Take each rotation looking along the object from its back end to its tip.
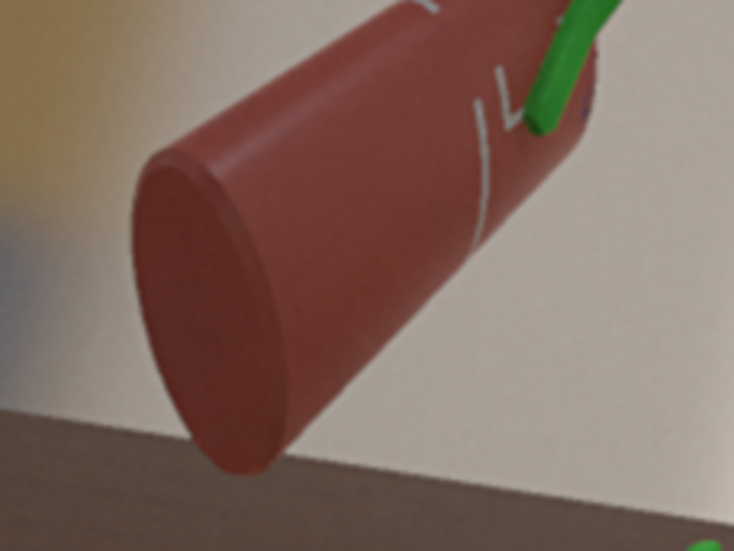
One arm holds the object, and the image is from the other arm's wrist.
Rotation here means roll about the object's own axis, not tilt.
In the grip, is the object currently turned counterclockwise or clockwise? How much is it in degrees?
4° counterclockwise

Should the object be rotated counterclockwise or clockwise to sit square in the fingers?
Clockwise

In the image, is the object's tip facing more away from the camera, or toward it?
Toward
